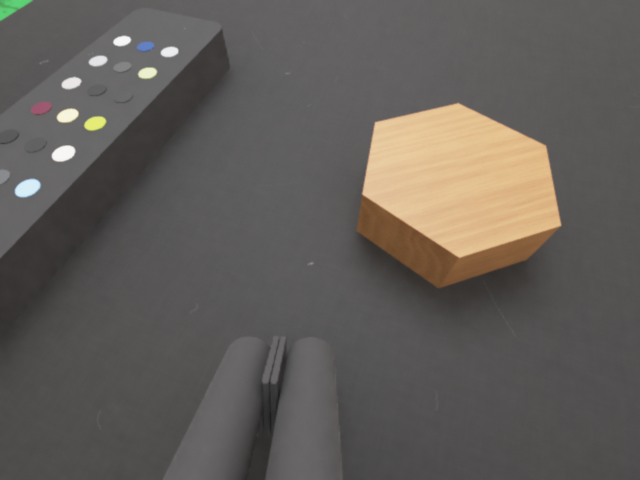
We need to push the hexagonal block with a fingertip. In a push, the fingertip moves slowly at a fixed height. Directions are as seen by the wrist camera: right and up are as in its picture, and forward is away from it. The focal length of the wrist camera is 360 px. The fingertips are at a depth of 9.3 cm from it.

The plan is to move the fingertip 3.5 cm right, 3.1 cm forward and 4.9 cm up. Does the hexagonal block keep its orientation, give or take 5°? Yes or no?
No

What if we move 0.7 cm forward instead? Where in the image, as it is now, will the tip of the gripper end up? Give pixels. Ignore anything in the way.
(283, 350)
